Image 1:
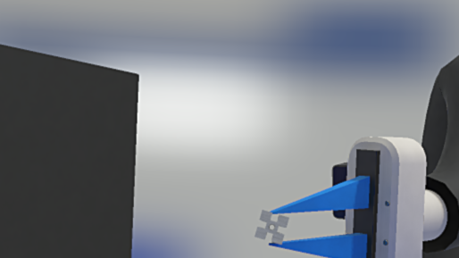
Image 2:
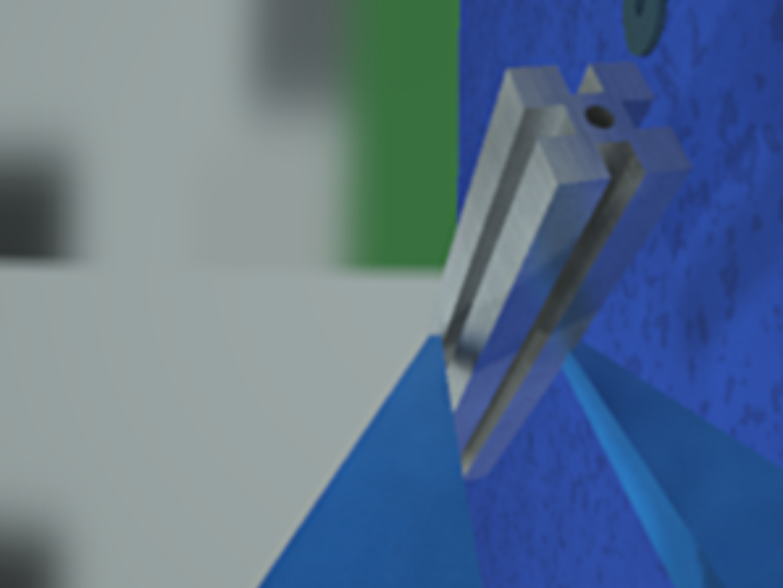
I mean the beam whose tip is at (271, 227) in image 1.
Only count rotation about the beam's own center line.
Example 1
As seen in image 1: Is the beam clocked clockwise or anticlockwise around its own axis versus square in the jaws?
Clockwise

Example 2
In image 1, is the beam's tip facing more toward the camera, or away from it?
Toward
